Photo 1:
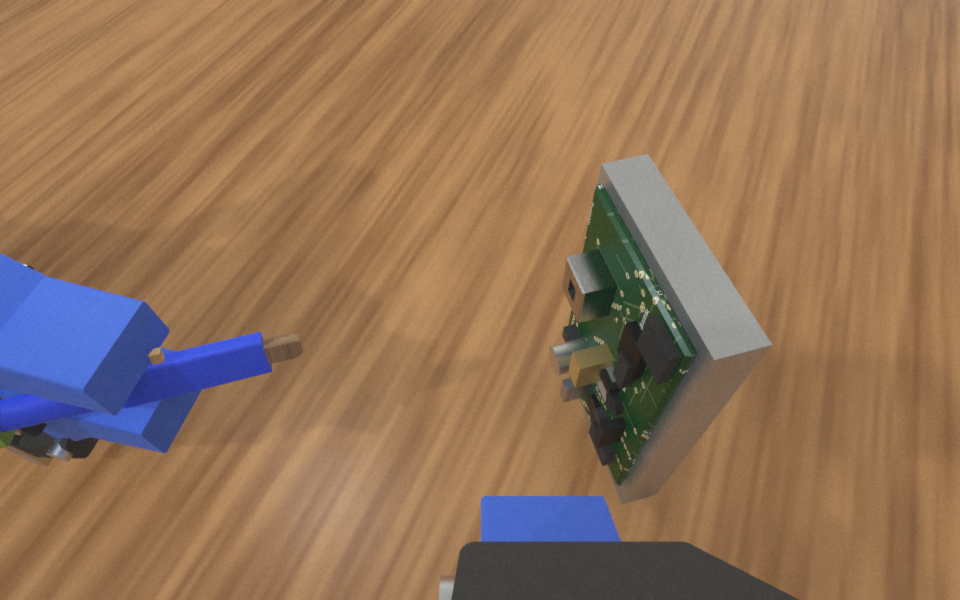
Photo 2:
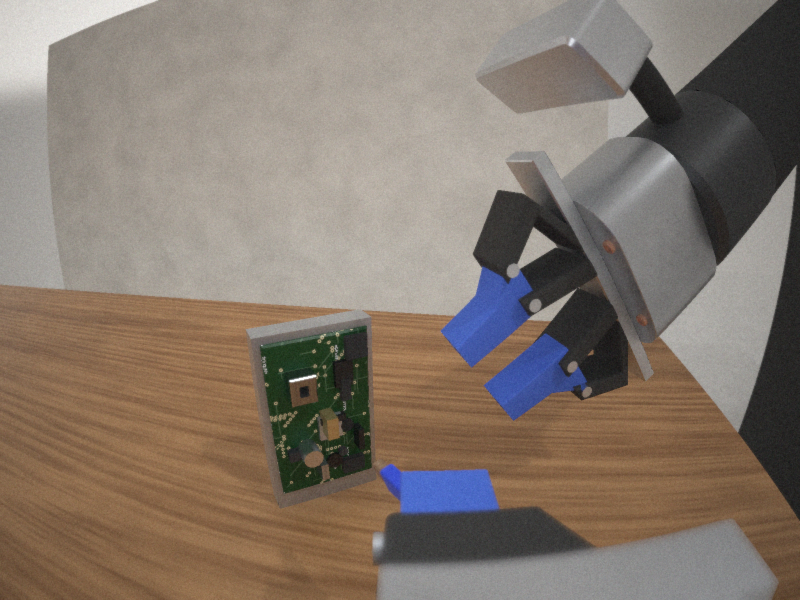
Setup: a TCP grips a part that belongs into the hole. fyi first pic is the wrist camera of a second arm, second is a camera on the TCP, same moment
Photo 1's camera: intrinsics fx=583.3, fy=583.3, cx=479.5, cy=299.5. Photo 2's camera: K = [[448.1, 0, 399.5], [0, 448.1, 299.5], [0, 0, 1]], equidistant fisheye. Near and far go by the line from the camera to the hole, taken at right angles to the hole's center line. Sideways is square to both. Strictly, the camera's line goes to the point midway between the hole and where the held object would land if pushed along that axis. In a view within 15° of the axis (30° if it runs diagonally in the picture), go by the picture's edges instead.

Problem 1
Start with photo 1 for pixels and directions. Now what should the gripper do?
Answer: Swing the part's back end 5° farther from the camera, pivoting on its tip. Roll it 18° clockwise, as seen from its back end. Shift the part 2.2 mm down in the image and 6.5 mm farther from the camera. Then guide it straight in.

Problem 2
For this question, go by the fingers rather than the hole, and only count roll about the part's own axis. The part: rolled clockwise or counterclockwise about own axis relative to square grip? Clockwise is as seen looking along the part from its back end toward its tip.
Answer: Counterclockwise
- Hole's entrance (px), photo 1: [571, 290]
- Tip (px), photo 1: [300, 343]
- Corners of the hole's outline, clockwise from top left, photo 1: [570, 277], [575, 290], [573, 302], [567, 290]
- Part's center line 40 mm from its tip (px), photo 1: [66, 400]
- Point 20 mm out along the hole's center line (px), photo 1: [480, 312]
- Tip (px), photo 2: [377, 465]
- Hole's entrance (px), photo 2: [304, 392]
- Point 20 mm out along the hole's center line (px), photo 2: [323, 419]
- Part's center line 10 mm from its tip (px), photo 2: [398, 485]
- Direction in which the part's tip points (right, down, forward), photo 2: [-0.53, -0.19, 0.82]
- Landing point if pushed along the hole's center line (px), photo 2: [307, 374]
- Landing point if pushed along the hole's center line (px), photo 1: [578, 277]
